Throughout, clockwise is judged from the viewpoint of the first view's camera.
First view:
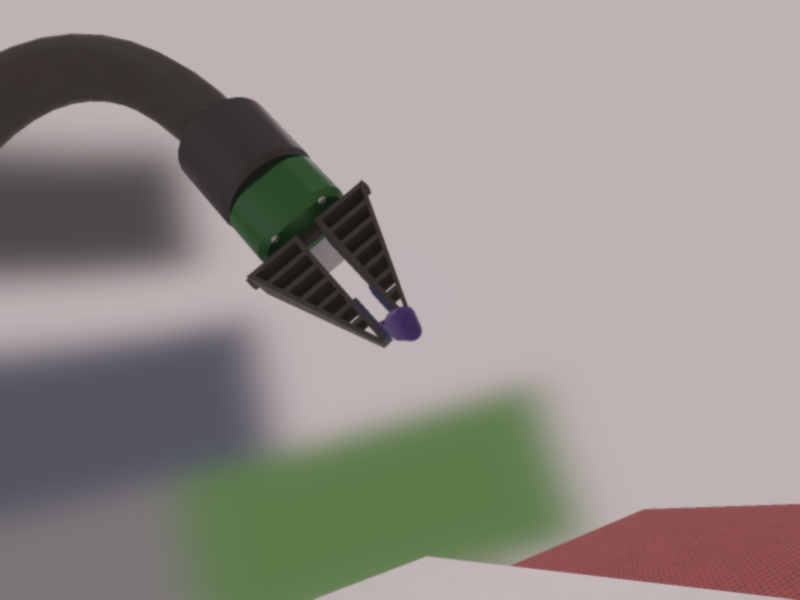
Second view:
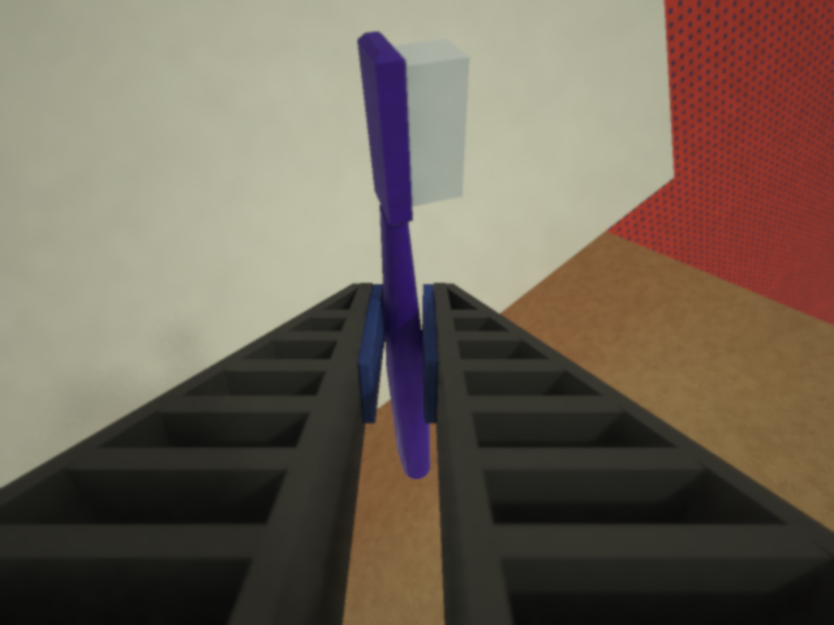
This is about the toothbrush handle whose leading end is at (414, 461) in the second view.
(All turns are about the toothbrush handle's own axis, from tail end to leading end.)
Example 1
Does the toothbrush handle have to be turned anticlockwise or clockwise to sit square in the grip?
Anticlockwise
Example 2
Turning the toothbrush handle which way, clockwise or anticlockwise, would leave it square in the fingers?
Anticlockwise
